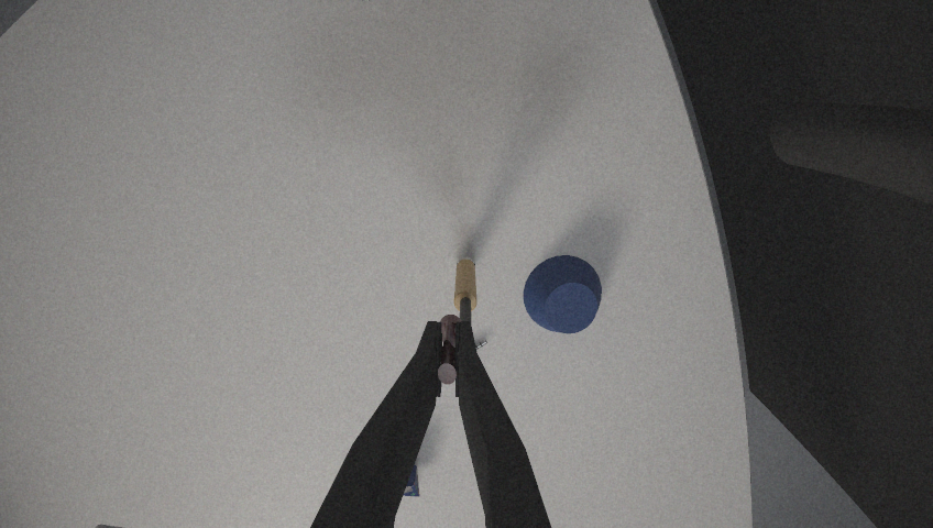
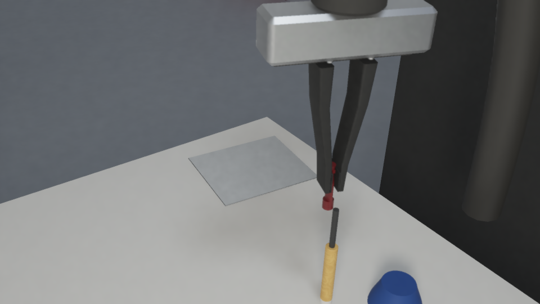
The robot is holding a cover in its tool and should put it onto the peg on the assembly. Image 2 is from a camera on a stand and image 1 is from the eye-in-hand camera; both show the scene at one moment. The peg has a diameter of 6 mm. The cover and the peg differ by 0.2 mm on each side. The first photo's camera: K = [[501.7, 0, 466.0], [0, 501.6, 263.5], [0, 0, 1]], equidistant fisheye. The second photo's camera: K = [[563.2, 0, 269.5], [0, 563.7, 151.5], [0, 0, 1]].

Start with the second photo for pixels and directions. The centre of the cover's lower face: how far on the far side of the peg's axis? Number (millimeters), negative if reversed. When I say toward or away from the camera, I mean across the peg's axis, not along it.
2

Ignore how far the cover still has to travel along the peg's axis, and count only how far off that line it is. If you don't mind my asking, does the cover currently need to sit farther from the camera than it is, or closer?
closer
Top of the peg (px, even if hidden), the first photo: (465, 334)
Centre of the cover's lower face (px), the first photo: (450, 324)
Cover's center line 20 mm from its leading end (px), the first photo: (449, 342)
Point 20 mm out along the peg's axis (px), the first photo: (465, 353)
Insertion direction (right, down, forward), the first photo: [0.00, -0.26, 0.97]
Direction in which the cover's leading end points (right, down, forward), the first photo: [0.00, -0.26, 0.97]
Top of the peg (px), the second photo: (336, 209)
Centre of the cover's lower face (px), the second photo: (327, 207)
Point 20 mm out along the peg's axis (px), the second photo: (338, 192)
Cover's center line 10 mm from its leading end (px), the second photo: (328, 198)
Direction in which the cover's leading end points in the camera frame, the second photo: [-0.03, 0.85, 0.53]
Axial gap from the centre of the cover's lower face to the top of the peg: 0 mm
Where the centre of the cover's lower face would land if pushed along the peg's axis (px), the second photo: (327, 207)
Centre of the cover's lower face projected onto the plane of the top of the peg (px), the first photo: (450, 324)

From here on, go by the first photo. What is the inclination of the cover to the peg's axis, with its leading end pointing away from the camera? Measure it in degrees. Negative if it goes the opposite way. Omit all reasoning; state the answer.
0.0

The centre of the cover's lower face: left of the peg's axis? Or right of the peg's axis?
Left

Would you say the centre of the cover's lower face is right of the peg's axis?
No
